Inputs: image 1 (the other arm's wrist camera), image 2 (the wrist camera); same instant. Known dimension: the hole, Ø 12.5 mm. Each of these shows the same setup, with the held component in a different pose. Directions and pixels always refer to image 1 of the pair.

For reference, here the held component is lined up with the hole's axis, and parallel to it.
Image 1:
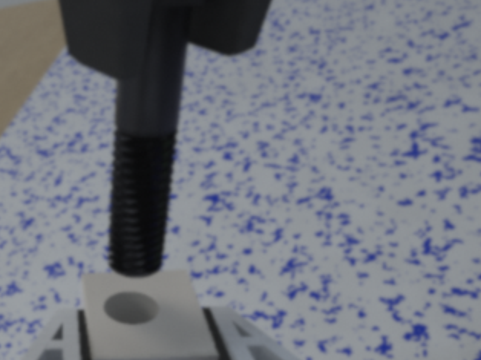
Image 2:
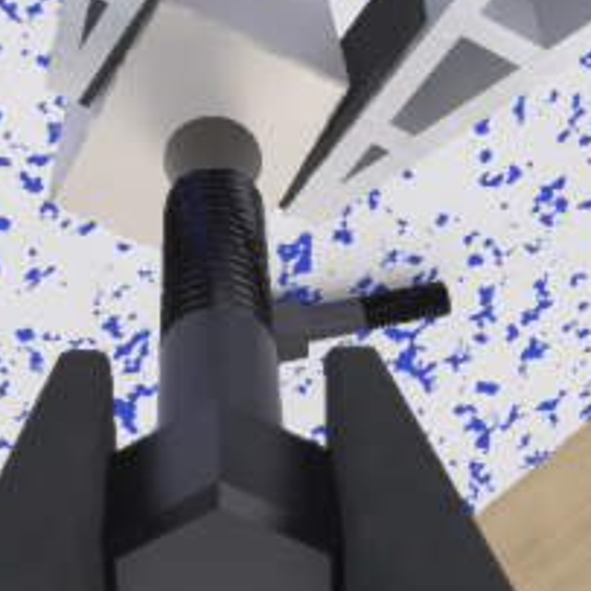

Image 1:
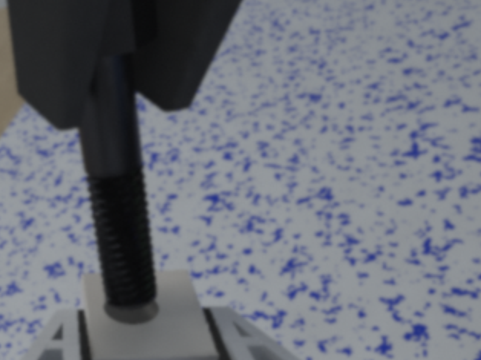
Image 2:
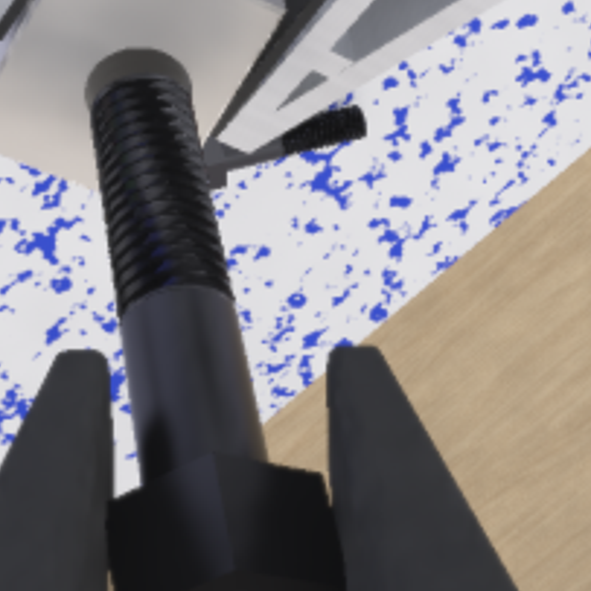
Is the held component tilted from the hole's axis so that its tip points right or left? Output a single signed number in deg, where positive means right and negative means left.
11
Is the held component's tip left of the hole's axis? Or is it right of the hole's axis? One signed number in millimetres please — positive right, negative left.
-0.1

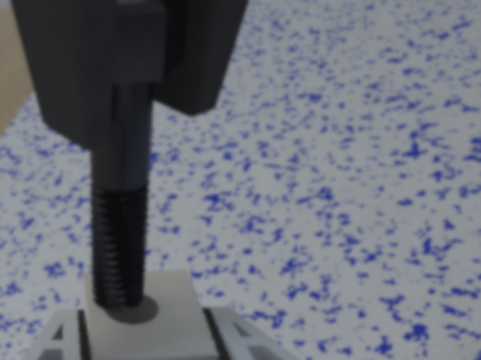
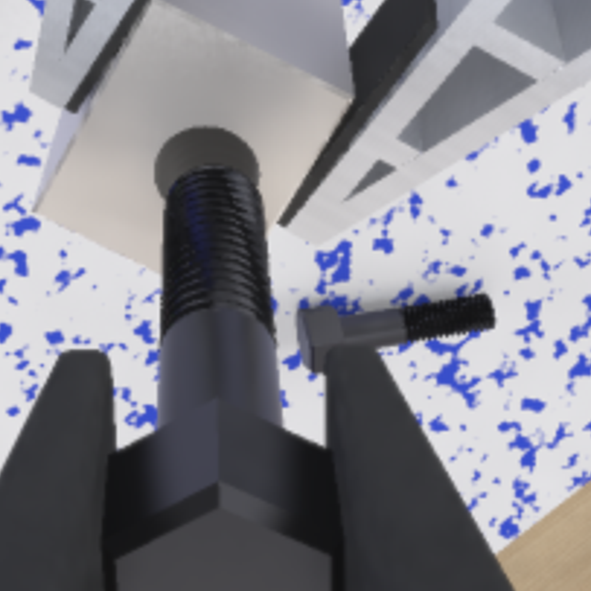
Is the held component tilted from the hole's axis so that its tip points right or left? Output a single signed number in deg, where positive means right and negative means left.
2
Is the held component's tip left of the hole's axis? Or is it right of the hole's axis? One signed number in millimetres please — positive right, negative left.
-3.1

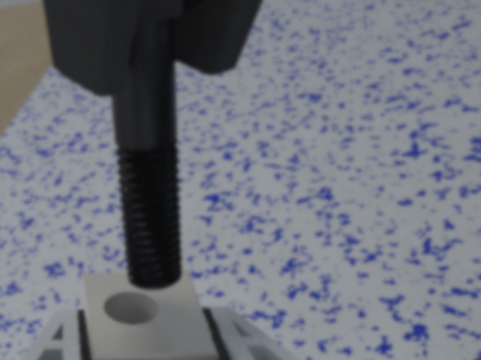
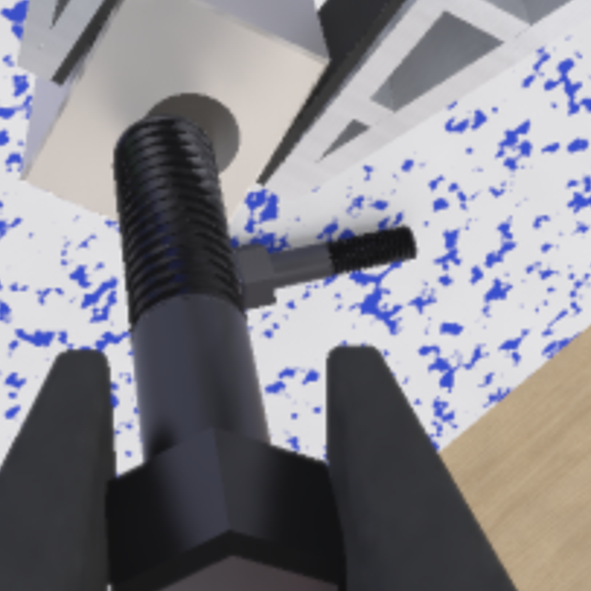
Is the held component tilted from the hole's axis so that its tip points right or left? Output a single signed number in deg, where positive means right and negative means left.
8
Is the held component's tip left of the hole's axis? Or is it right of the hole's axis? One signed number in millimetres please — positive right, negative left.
4.5

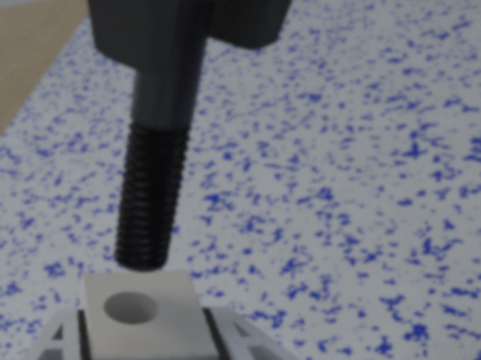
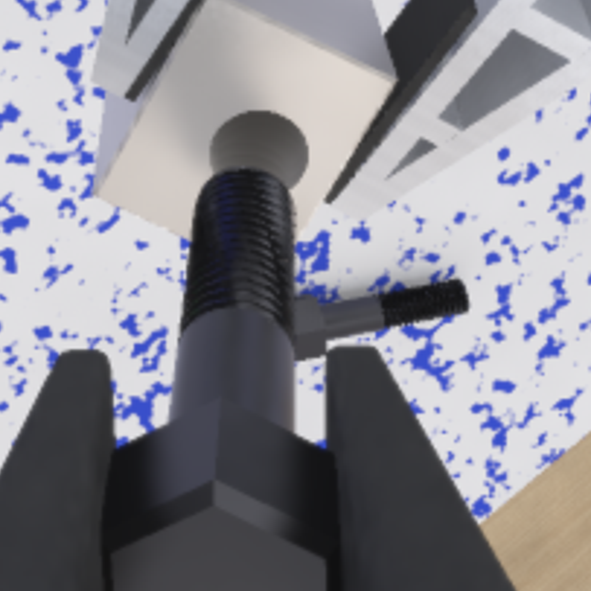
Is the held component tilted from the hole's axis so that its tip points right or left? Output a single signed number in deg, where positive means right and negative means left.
-3
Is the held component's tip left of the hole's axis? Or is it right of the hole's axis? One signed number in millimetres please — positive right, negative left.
1.1

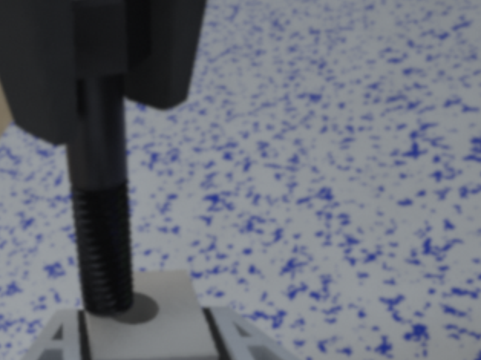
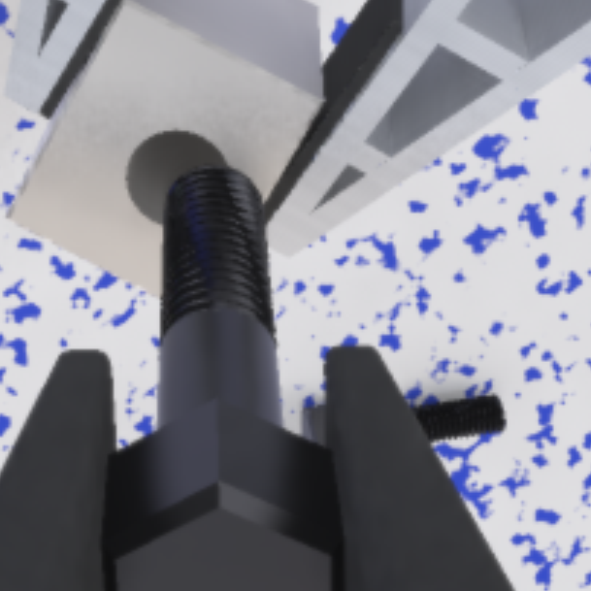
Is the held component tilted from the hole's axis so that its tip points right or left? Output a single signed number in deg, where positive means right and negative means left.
6
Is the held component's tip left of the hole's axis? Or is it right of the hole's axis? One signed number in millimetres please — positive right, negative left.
-5.2
